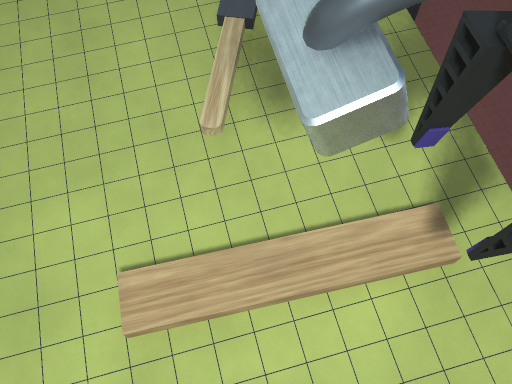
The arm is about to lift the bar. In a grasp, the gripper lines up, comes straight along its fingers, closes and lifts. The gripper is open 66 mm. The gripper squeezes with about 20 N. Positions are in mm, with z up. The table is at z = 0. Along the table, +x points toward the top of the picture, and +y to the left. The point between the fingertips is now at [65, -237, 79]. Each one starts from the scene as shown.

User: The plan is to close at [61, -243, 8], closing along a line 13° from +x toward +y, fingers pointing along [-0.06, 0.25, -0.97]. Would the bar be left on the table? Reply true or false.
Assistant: false

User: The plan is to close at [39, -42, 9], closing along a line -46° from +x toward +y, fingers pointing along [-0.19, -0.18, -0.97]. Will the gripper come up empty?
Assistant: Yes.

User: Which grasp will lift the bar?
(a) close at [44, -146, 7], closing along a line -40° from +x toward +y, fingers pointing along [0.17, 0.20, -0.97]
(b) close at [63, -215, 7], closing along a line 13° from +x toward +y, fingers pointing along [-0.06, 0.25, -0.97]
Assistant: (b)

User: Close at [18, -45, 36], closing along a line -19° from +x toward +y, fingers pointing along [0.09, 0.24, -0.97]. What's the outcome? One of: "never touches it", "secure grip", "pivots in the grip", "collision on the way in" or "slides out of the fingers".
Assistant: never touches it

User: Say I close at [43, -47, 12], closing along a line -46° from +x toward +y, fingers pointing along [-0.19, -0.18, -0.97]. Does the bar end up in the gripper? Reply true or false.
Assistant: false

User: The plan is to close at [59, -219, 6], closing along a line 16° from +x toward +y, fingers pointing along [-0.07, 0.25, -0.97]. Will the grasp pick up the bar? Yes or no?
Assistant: Yes

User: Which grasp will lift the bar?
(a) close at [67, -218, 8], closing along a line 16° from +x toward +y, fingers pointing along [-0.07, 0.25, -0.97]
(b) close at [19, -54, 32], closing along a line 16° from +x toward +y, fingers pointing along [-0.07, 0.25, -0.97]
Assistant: (a)

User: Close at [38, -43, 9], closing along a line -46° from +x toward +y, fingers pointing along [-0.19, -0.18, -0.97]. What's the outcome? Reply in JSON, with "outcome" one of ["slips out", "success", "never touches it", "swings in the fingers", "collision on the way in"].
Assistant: {"outcome": "slips out"}

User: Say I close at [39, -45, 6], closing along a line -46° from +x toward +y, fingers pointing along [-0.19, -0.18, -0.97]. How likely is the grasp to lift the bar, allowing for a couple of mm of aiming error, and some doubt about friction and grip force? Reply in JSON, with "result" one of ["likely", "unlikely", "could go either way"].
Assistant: {"result": "unlikely"}
